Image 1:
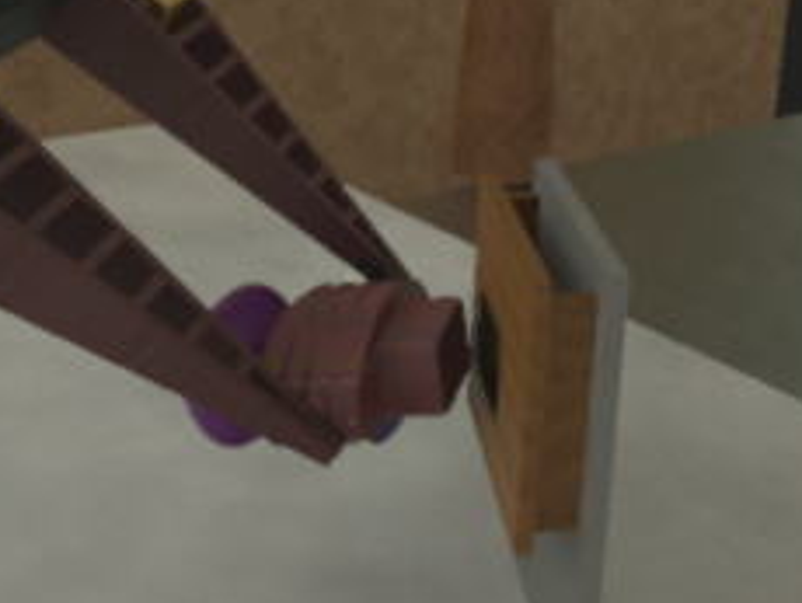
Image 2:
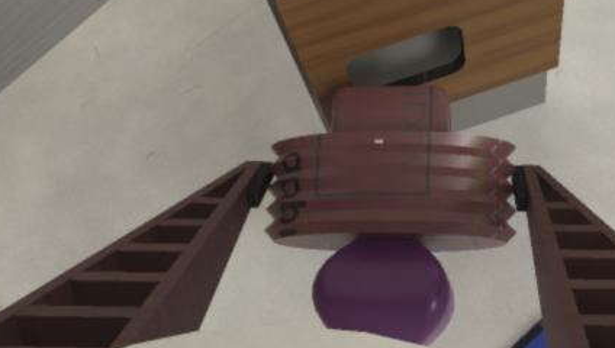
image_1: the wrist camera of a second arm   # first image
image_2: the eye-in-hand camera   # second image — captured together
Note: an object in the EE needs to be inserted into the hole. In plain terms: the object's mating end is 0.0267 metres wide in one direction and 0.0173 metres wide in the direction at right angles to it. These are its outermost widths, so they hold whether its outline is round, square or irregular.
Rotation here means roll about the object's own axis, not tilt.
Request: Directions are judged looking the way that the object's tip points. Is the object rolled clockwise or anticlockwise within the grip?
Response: anticlockwise
